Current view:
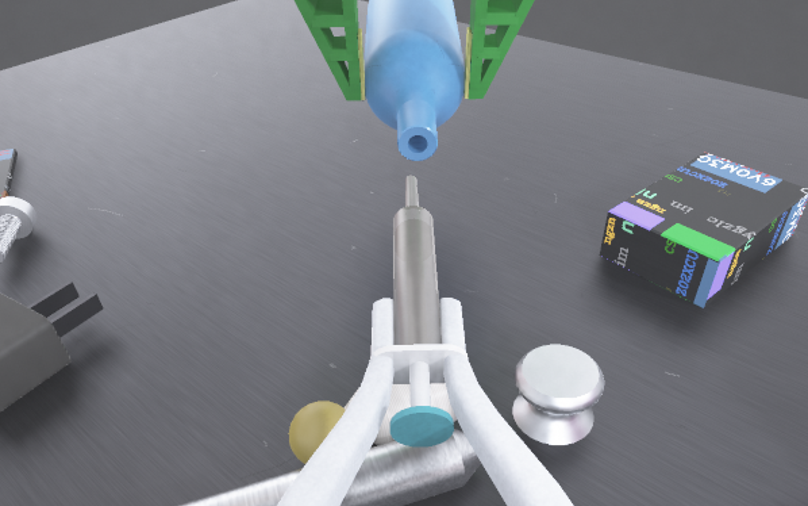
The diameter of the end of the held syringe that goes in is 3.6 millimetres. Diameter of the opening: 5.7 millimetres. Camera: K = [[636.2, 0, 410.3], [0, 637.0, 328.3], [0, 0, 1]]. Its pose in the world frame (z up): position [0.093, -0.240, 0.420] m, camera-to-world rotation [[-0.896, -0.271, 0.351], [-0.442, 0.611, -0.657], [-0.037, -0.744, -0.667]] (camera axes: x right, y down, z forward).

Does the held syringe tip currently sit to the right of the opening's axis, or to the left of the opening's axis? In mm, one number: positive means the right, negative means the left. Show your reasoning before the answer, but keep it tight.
Leading end at [411, 179], opening at [417, 144]
Gap along the axis ≈ 17.1 mm
Pushed straight in, it lands at [409, 146]
Its miss has a component of 7.8 px to the left
Scale that way ≈ 3.46 px/mm
Offset = 7.8 / 3.46 = 2.3 mm
Answer: -2.3
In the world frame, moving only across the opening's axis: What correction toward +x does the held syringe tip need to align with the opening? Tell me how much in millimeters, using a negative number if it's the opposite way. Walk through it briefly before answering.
Move to the right ≈ 2.3 mm, along [-0.89, -0.46, 0.01]
Move away from the viewer ≈ -0.7 mm, along [0.03, -0.07, -1.00]
x: 2.3 × -0.89 + -0.7 × 0.03 = -2.1 mm
Answer: -2.1
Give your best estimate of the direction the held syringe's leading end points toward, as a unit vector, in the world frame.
[0.46, -0.88, 0.12]
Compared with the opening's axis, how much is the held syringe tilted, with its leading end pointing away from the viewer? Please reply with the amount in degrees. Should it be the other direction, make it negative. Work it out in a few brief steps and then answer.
If it were straight, the held syringe would be seen about 33° from end-on
It's seen about 36° from end-on
Its rear end leans 36 - 33 = 3° away from the viewer, so its leading end points toward the viewer
Answer: -3
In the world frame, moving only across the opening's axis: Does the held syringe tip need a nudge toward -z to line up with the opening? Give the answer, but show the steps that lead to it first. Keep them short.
Move to the right ≈ 2.3 mm, along [-0.89, -0.46, 0.01]
Move away from the viewer ≈ -0.7 mm, along [0.03, -0.07, -1.00]
z: 2.3 × 0.01 + -0.7 × -1.0 = 0.7 mm
Answer: no
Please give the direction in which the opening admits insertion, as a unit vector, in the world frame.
[0.46, -0.89, 0.08]
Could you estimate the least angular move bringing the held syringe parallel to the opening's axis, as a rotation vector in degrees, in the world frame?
[2, 1, 0]
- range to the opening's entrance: 19.1 cm
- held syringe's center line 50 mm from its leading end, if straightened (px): [415, 309]
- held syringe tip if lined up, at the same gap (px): [419, 177]
